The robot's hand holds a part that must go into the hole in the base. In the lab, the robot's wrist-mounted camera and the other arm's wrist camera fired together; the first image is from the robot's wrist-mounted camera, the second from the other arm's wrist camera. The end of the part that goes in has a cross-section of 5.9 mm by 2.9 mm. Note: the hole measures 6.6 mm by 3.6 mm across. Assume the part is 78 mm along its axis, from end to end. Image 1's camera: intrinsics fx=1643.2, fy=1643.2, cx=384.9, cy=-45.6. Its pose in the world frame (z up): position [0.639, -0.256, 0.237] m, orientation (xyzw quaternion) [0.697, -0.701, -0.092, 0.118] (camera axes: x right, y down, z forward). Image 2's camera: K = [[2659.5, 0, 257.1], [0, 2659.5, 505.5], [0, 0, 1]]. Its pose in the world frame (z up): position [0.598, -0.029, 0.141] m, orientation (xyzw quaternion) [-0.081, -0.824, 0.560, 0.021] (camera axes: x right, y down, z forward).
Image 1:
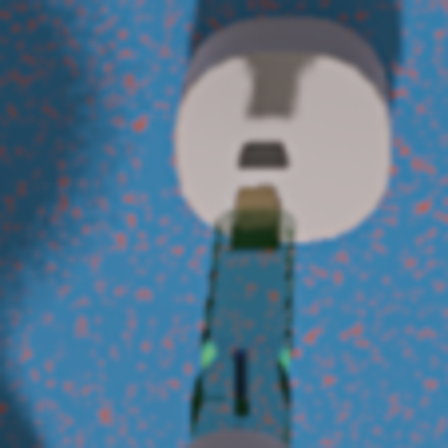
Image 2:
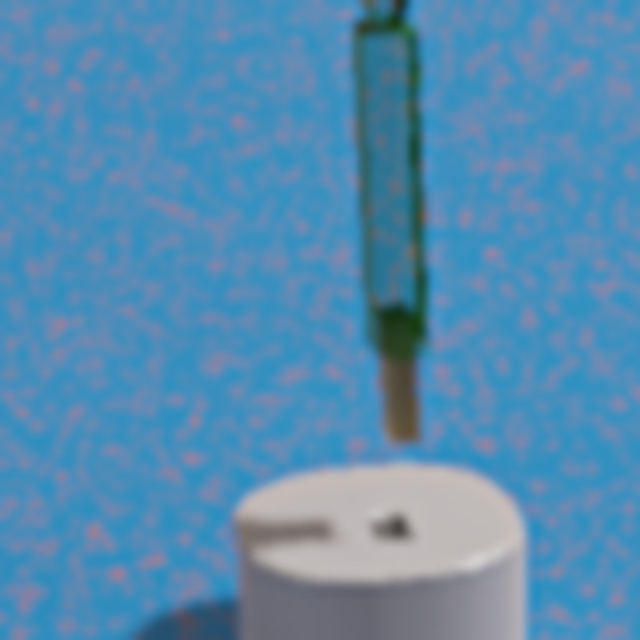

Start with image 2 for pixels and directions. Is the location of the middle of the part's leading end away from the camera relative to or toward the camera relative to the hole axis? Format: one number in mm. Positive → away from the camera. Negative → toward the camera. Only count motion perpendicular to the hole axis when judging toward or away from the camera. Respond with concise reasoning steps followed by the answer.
Image 2: tip at [400, 435], hole at [389, 527]
Image 1: tip at [257, 195], hole at [263, 155]
Let g be the gap along the axis, d the offset away from image 2's camera, and s the offset to the right in image 2
s ≈ 1.3 mm
In image 2 it looks 8.1 mm out along the axis: 0.92 g + 0.38 d = 8.1
In image 1 it looks -0.3 mm across the axis (right is positive): 1.0 d - 0.1 s = -0.3
Solving: g = 8.9 mm, d = -0.2 mm
Answer: -0.2

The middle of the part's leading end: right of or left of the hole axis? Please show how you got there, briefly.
Tip at [400, 435], hole at [389, 527]
Gap along the axis ≈ 8.9 mm
Pushed straight in, it lands at [404, 527]
Its miss has a component of 14.5 px right
Scale that way ≈ 11.05 px/mm
Offset = 14.5 / 11.05 = 1.3 mm
Answer: Right

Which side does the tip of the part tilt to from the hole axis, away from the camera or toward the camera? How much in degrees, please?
0°

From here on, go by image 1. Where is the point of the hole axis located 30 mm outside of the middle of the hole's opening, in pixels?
[254, 271]

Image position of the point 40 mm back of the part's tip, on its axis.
[244, 377]

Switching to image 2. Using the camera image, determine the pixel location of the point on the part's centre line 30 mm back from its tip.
[387, 105]

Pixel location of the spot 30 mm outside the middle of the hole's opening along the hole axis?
[376, 206]

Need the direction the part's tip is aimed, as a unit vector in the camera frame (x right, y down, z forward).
[0.06, 0.93, 0.37]

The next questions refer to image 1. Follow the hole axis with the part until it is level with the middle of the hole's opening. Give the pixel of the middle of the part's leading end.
[260, 164]

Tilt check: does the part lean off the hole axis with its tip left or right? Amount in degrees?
0°
